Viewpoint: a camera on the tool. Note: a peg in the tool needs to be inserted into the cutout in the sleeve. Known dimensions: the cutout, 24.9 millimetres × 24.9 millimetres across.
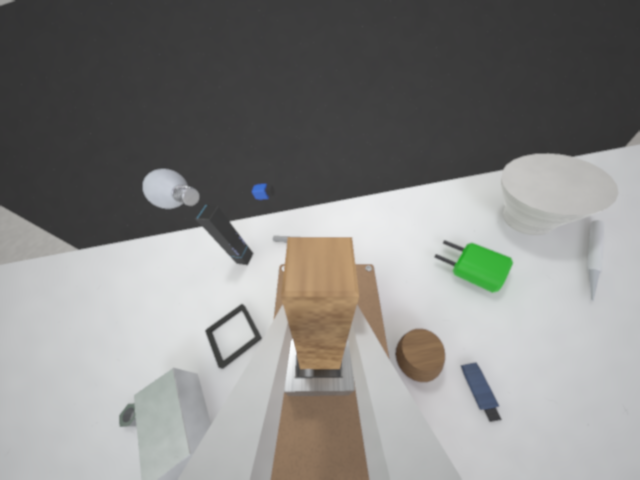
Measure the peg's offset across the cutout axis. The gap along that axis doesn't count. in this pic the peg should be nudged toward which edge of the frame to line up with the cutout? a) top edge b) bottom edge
b

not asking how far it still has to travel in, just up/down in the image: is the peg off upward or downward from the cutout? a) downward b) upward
b

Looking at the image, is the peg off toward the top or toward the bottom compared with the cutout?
It's off toward the top of the image.

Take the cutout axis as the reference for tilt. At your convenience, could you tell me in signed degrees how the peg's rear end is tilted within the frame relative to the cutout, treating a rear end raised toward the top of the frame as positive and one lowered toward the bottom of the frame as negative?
+3°
